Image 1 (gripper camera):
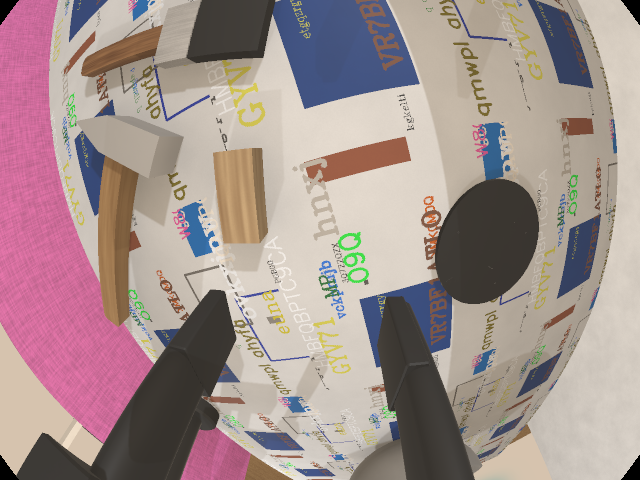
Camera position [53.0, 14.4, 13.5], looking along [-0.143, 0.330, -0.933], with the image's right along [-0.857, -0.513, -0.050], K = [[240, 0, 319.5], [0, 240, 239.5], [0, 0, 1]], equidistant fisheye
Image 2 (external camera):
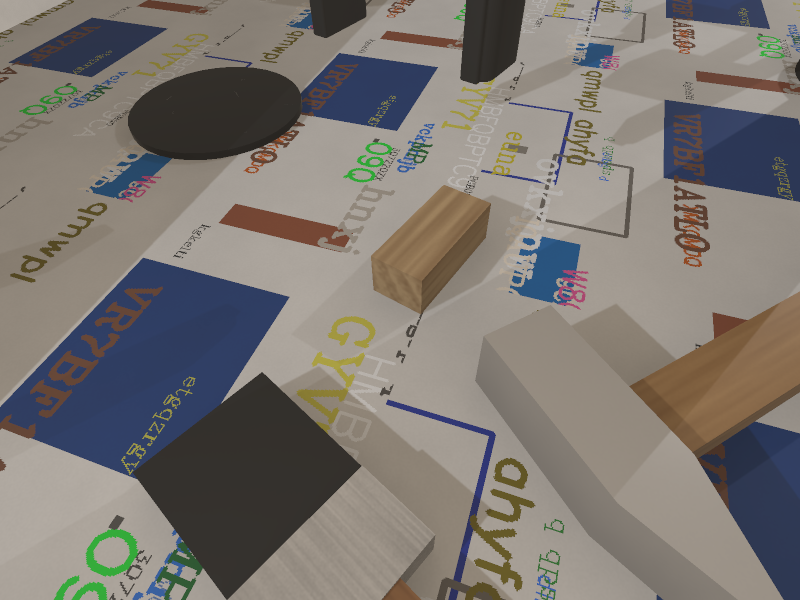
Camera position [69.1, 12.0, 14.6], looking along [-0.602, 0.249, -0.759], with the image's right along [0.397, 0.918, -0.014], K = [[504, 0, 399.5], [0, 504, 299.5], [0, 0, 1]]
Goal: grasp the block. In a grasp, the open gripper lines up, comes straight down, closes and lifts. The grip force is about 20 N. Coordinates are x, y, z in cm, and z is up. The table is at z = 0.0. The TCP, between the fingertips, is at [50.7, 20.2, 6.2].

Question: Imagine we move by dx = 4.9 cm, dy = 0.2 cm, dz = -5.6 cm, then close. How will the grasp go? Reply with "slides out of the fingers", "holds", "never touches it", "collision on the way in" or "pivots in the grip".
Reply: holds

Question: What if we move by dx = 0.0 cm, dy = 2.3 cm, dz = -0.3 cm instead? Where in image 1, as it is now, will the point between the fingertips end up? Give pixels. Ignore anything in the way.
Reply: [280, 347]

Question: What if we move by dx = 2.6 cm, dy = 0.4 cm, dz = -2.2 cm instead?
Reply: [257, 271]

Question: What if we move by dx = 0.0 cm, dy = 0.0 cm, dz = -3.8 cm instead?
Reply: [311, 275]

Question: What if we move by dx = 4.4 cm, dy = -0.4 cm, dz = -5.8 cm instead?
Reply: [252, 217]
